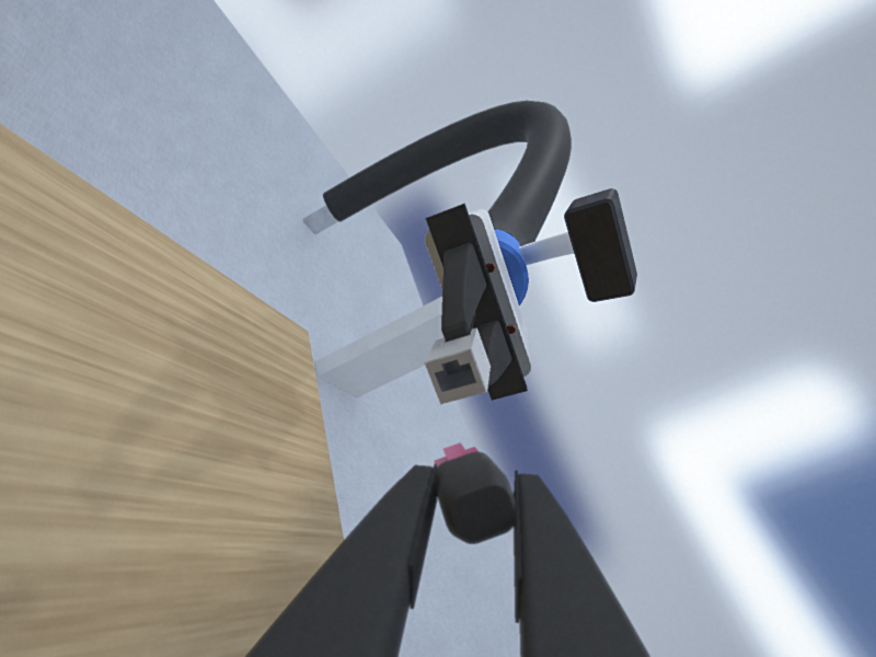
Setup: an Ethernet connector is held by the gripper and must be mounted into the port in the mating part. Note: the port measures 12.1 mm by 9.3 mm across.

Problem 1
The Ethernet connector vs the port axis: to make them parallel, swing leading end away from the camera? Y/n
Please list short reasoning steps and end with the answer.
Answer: Leading end at (457, 465)
30 mm back along its center line: (476, 500)
If it were straight, that would be at (440, 548)
The difference has a component of 46.9 px towards the camera
At about 4.05 px/mm, that's 46.9 / 4.05 = 11.6 mm
Its tail end leans asin(11.6 / 30) = 23° that way, so its leading end points away from the camera
=> no

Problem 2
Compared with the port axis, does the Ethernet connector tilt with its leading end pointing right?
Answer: no

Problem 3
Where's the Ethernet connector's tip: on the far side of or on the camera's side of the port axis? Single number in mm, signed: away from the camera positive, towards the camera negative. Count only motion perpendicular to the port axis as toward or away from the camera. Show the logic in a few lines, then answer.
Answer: Leading end at (457, 465), port at (455, 377)
Gap along the axis ≈ 29.6 mm
Pushed straight in, it lands at (468, 414)
Its miss has a component of 31.8 px away from the camera
Scale that way ≈ 2.79 px/mm
Offset = 31.8 / 2.79 = 11.4 mm
=> 11.4

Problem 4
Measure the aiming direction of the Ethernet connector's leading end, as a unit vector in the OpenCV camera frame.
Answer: [-0.07, 0.05, 1.00]

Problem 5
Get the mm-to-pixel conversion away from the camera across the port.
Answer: 2.9
